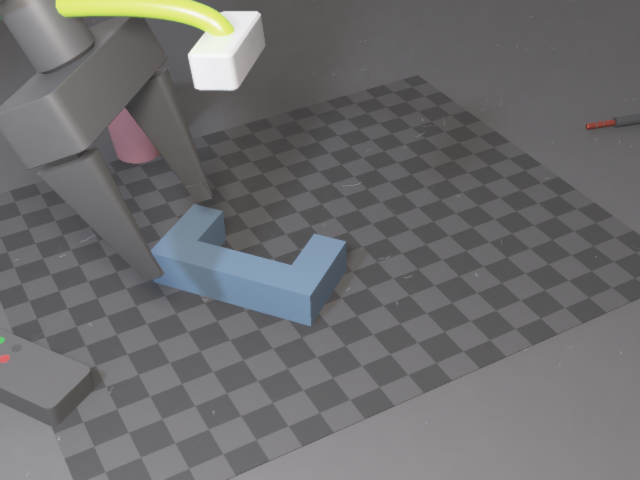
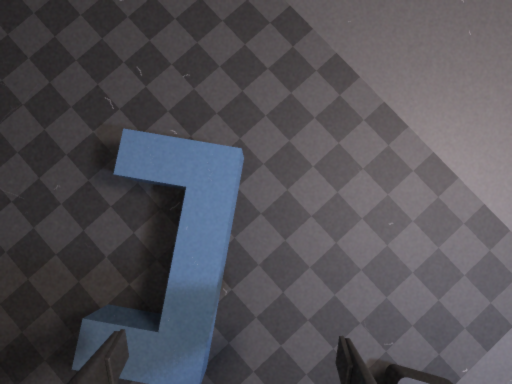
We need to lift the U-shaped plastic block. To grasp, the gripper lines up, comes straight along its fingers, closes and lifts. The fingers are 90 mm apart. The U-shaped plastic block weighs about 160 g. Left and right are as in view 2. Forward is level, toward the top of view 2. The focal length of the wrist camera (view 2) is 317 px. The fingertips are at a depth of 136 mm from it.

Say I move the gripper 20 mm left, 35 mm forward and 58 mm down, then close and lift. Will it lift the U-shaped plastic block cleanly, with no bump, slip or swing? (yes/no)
yes

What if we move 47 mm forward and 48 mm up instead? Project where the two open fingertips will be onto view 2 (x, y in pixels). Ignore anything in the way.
(66, 239) and (374, 247)

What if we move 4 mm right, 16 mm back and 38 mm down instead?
(162, 345) and (327, 350)

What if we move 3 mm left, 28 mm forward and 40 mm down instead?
(152, 263) and (312, 267)

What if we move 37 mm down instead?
(155, 316) and (320, 321)

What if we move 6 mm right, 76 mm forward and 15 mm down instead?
(157, 172) and (337, 177)

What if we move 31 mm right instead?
(199, 342) and (410, 349)
